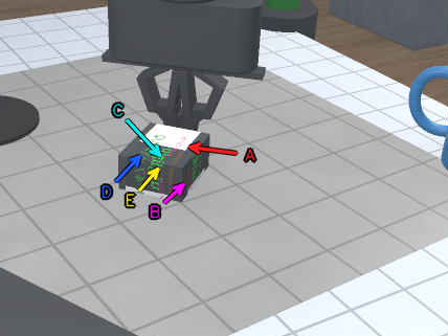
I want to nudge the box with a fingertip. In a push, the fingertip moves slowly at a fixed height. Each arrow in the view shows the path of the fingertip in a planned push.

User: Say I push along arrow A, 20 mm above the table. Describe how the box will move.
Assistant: It slides, and turns counterclockwise by about 25° (seen from above).

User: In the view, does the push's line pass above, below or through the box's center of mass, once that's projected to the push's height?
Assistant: Above it

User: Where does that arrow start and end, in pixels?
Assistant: From (235, 153) to (190, 147)
